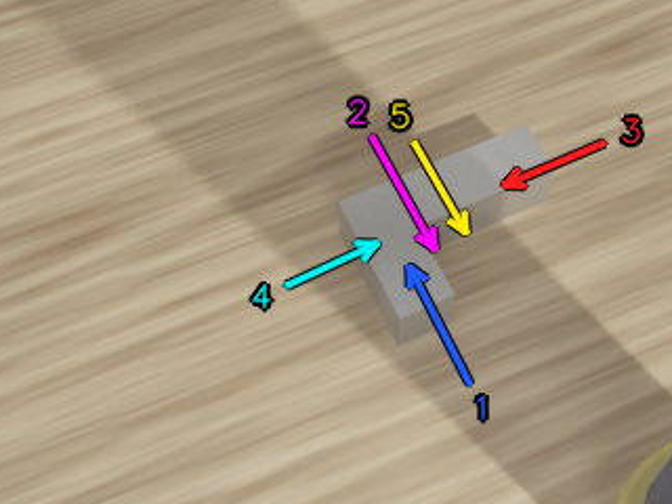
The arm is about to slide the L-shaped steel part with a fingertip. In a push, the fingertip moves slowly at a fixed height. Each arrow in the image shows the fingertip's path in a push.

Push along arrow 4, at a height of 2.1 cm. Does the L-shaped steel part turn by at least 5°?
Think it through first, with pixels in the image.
The push goes from (287, 285) to (376, 243).
In the image, it goes mostly right.
The center of mass is at (434, 224). Projected to the push's height, it's at (435, 219).
The push's line passes through the center of mass.
Pushing right, through the center of mass, slides it with almost no turn.
Answer: No.
